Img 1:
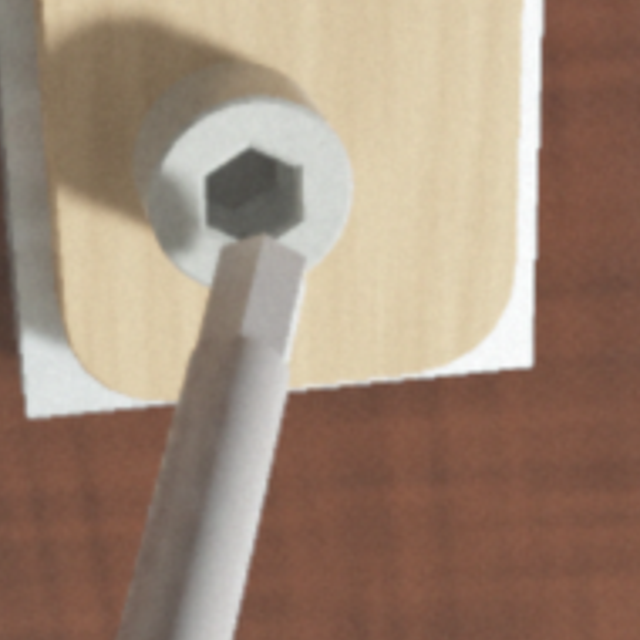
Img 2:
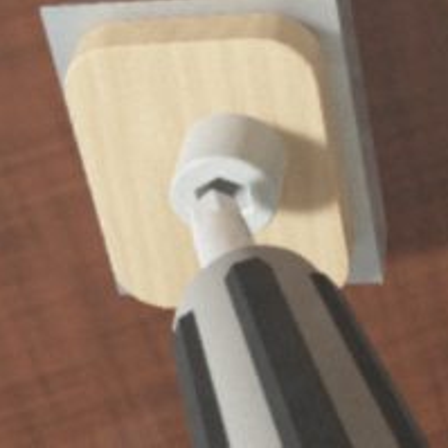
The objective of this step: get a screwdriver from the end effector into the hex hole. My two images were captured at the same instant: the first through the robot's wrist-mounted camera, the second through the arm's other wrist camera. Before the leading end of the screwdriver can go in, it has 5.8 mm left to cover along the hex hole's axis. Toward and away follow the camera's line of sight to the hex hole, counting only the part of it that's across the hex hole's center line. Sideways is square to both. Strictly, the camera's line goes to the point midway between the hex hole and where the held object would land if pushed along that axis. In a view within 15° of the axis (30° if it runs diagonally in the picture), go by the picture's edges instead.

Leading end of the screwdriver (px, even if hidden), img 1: [263, 264]
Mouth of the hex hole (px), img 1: [251, 198]
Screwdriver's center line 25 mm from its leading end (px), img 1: [197, 541]
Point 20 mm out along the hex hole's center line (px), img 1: [302, 298]
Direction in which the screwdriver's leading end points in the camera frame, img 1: [0.26, -0.80, 0.55]
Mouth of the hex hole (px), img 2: [223, 200]
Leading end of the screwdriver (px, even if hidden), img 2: [214, 214]
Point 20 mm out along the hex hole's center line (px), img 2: [196, 312]
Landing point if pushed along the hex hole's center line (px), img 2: [221, 184]
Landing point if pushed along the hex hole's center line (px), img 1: [250, 236]
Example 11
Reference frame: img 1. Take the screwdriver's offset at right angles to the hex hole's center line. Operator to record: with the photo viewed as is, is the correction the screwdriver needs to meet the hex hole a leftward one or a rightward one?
Rightward
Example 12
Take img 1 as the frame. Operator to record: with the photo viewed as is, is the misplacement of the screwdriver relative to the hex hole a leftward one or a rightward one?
Leftward
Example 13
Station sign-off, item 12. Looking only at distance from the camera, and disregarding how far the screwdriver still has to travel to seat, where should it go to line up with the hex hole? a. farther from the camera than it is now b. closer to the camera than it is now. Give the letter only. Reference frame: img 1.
b
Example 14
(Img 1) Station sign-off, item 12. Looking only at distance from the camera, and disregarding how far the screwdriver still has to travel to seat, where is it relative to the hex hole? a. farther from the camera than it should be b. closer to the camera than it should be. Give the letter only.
a
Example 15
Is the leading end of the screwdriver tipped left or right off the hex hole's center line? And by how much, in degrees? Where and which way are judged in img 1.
Right, 28 degrees
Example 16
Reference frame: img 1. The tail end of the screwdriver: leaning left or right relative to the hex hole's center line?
Left
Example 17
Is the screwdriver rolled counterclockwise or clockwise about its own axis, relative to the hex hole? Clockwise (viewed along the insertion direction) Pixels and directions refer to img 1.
Clockwise
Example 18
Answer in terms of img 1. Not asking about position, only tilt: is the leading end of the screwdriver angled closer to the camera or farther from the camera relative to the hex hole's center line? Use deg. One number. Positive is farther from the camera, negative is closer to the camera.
-17
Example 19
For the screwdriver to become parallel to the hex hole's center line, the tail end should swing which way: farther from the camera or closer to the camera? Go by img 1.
Closer
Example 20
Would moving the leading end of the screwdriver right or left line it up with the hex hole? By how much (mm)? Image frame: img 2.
Right, 1 mm
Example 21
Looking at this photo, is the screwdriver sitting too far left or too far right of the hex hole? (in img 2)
It's sitting too far left.
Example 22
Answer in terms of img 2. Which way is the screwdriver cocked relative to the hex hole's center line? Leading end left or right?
Left
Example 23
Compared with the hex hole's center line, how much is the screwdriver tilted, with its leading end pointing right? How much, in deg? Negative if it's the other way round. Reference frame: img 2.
-10
